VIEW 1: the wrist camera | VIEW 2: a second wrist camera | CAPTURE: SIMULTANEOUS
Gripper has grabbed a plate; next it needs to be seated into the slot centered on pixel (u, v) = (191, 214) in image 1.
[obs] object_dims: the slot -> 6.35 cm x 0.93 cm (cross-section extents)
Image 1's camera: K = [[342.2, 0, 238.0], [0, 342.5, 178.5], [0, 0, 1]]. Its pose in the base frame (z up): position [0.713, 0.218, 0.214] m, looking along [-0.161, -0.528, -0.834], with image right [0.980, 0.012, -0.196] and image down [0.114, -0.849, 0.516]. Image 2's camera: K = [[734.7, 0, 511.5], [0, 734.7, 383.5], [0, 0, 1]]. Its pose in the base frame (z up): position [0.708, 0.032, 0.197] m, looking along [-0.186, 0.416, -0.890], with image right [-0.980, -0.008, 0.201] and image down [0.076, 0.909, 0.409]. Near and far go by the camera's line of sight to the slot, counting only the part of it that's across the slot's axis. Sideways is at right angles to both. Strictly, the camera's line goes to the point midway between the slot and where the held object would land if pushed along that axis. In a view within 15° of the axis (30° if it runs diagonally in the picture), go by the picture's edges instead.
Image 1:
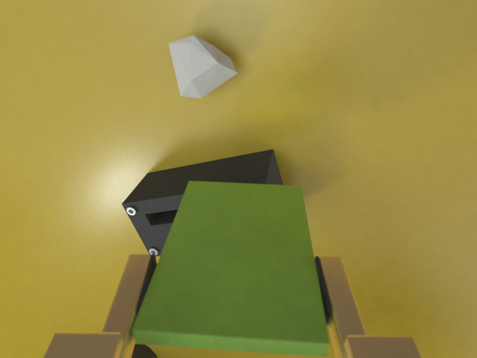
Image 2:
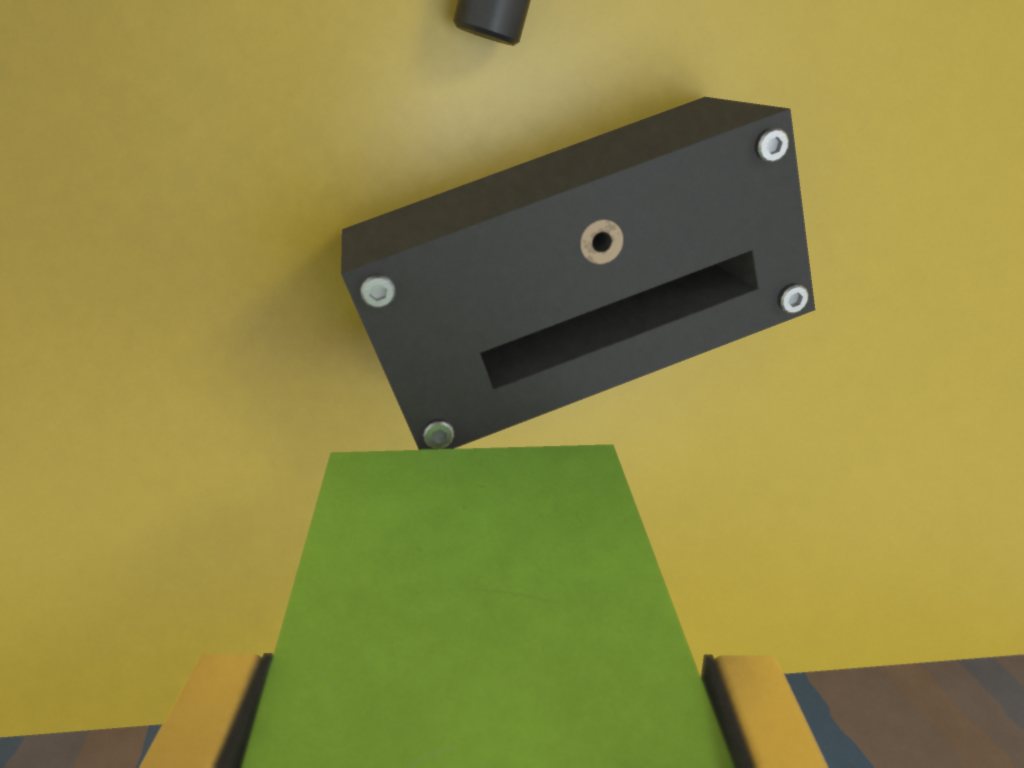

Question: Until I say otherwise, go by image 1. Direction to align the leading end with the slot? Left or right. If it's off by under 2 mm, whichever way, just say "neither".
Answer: Left
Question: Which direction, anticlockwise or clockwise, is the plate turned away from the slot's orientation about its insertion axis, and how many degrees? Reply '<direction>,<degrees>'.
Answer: clockwise,18
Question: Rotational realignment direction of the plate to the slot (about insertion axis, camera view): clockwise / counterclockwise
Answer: counterclockwise
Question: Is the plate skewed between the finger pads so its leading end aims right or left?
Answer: Right
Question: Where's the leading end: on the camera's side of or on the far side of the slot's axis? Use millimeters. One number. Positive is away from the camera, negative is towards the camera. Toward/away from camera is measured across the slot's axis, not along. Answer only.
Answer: -38.3
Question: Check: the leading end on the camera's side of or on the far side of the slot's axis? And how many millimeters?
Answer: Camera's side, 38.3 mm
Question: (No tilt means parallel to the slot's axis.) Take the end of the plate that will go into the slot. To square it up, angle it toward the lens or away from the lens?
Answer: Toward the lens
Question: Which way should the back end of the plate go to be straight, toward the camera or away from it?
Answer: Away from the camera, by 4°.
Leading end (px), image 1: (244, 188)
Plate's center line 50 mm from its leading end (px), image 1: (238, 250)
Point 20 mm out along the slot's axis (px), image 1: (180, 235)
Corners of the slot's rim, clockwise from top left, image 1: (145, 214), (236, 201), (241, 213), (151, 225)
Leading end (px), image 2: (473, 461)
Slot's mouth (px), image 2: (622, 320)
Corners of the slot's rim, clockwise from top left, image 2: (480, 353), (752, 250), (758, 289), (493, 389)
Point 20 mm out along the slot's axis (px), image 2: (656, 354)
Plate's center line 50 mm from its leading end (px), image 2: (481, 632)
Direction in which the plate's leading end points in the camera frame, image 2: [-0.07, -0.45, 0.89]
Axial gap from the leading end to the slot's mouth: 6.5 mm
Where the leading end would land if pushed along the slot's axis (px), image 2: (469, 446)
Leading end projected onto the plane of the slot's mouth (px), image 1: (246, 182)
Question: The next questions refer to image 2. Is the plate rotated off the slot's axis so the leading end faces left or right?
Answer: Right
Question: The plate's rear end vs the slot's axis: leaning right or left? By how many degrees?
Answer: Left, 8°
